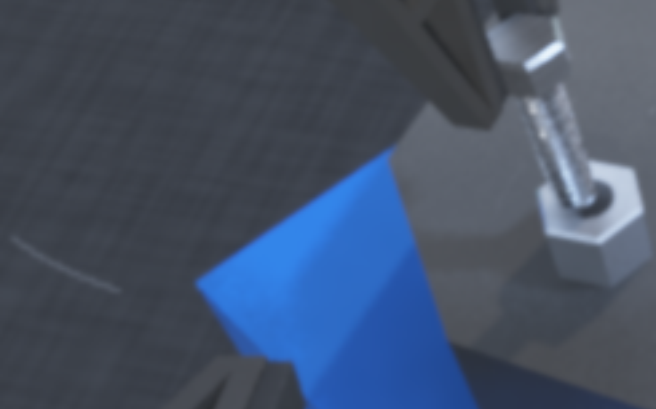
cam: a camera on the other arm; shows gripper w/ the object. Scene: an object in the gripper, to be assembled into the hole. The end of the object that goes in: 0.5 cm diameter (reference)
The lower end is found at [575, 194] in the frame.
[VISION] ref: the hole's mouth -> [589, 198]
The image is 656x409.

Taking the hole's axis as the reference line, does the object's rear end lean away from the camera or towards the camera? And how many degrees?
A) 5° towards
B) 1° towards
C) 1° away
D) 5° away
D
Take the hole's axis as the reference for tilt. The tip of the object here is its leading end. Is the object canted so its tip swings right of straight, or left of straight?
Right
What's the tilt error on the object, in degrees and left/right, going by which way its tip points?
2° right
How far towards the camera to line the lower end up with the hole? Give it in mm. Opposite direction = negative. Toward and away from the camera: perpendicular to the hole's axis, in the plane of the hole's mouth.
0
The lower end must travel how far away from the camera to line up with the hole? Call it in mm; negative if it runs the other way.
0
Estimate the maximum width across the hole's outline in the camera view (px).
52 px
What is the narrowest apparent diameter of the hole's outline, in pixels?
39 px
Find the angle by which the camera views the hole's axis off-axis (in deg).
41°
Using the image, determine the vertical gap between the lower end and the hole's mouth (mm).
1 mm
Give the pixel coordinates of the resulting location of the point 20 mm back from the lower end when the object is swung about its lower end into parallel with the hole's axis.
[537, 65]
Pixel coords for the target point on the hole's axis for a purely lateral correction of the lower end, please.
[586, 190]
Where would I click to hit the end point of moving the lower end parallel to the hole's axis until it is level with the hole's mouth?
[577, 202]
